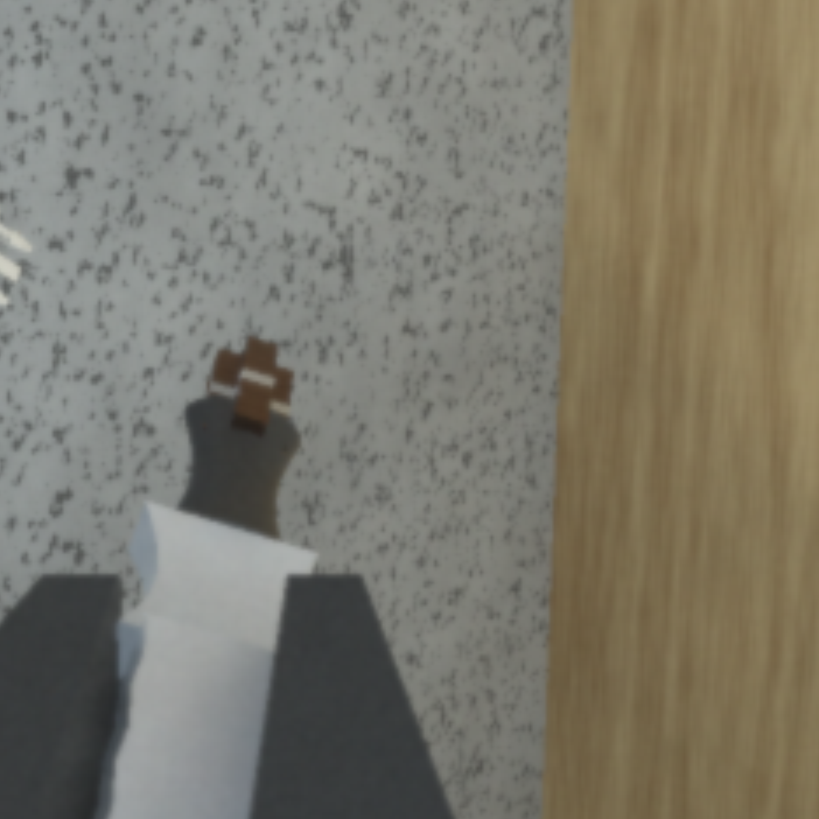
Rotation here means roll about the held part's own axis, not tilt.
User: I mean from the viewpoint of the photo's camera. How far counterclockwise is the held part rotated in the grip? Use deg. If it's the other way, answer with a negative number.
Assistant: -19

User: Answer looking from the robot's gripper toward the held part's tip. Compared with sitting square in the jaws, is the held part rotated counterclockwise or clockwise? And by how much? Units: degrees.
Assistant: 19° clockwise

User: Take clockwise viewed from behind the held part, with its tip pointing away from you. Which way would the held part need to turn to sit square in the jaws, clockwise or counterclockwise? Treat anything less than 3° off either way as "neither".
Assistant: Counterclockwise

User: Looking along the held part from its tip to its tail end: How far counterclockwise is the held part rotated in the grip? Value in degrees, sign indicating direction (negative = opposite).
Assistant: 19
